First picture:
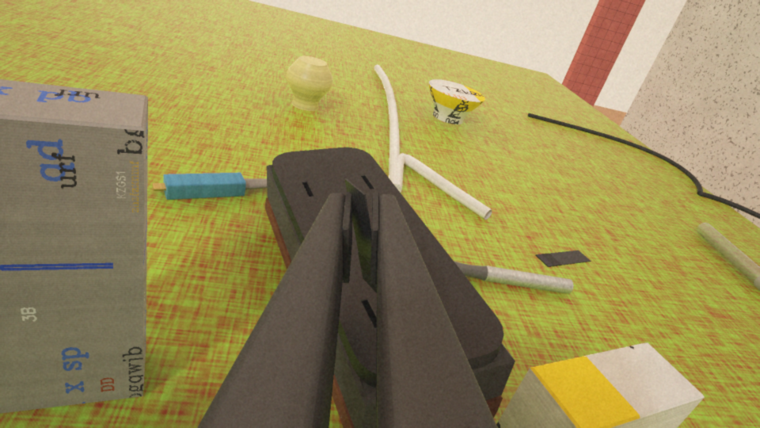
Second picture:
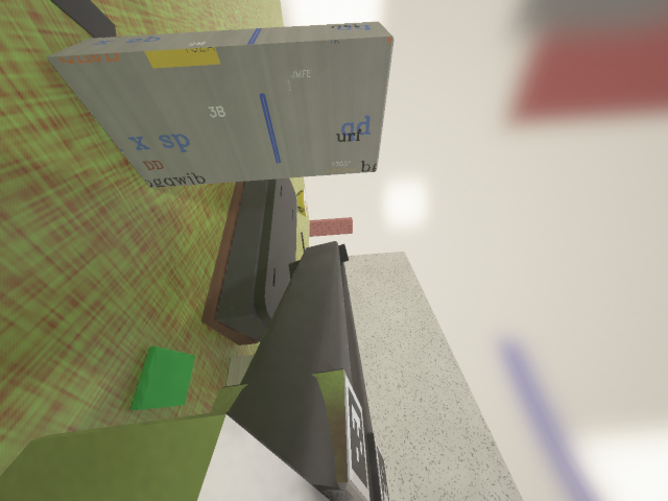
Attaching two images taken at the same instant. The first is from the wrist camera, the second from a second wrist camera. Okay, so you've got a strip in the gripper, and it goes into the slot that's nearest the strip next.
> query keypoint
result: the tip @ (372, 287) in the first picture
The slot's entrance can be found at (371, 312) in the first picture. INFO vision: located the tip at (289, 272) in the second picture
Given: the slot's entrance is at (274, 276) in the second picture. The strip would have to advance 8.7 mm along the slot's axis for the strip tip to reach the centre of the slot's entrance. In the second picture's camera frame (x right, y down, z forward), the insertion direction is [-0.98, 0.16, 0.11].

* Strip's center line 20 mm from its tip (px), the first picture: (362, 230)
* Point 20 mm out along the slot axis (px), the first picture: (378, 259)
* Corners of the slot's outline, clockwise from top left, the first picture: (361, 300), (367, 298), (381, 325), (375, 327)
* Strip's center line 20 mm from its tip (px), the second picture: (322, 260)
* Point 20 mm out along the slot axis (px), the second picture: (309, 271)
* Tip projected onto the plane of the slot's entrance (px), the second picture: (274, 274)
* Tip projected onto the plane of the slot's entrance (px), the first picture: (369, 309)
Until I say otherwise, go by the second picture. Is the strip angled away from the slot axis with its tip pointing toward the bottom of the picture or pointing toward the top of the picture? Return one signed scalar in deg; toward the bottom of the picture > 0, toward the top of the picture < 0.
10
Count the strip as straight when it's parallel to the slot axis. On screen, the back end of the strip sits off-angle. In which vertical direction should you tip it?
Down
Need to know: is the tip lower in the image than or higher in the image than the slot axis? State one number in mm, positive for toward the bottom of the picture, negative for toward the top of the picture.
-1.2
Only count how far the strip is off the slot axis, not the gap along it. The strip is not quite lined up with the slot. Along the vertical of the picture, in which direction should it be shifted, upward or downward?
Downward
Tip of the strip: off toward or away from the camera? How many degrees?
Away, 8°
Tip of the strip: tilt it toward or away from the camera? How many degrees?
Toward, 8°
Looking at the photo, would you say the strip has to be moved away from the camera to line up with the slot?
No
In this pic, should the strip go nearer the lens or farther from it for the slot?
Nearer
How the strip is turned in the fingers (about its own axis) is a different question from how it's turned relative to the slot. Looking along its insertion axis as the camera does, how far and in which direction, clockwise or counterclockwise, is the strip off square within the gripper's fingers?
It's 32° counterclockwise off square in the fingers.
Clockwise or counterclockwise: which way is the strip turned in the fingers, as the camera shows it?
counterclockwise
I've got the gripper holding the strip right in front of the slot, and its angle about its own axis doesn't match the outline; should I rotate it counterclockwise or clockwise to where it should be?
Rotate it 9° clockwise.
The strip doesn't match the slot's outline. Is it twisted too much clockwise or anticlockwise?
anticlockwise
